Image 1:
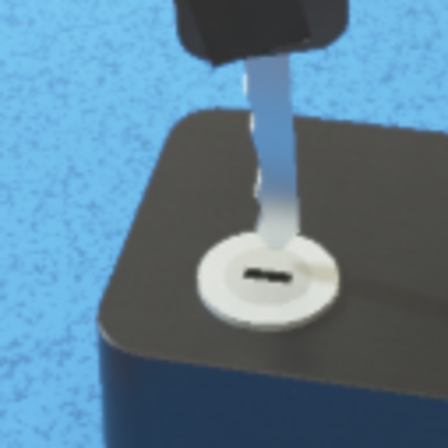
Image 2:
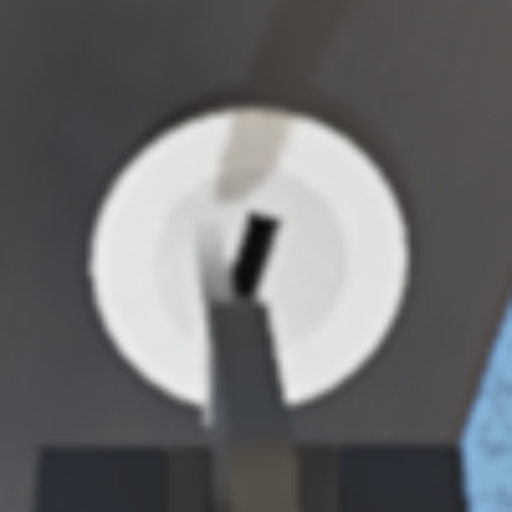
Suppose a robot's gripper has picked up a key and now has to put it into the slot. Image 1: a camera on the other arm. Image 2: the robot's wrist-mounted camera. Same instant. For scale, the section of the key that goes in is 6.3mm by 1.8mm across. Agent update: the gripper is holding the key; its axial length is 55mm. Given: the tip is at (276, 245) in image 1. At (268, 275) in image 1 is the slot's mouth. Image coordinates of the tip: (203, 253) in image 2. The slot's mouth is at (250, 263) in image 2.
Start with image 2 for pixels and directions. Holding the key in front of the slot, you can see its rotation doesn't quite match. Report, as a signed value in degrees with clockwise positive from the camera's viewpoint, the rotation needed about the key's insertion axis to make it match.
+18 degrees

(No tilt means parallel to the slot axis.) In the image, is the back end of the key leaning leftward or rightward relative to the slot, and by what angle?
Leftward, 2°

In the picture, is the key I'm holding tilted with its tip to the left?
No

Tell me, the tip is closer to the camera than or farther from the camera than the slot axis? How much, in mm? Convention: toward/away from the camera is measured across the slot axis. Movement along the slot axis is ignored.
2 mm closer

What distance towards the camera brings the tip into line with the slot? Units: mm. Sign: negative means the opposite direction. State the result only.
-2

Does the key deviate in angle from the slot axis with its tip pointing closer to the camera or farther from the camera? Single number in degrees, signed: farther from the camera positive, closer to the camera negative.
-3

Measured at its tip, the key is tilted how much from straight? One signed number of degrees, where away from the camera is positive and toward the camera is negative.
-3°
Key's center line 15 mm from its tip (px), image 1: (271, 158)
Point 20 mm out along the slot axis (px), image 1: (269, 159)
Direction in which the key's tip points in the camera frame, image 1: [0.06, 0.86, 0.51]
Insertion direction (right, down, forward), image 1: [0.00, 0.85, 0.52]
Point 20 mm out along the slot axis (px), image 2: (281, 370)
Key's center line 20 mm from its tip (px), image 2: (221, 381)
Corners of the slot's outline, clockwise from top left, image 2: (248, 208), (284, 218), (252, 317), (216, 308)
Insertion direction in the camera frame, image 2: [-0.07, -0.28, 0.96]
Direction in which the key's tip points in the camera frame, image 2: [-0.05, -0.33, 0.94]
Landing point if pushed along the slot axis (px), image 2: (200, 241)
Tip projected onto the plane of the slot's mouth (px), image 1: (276, 260)
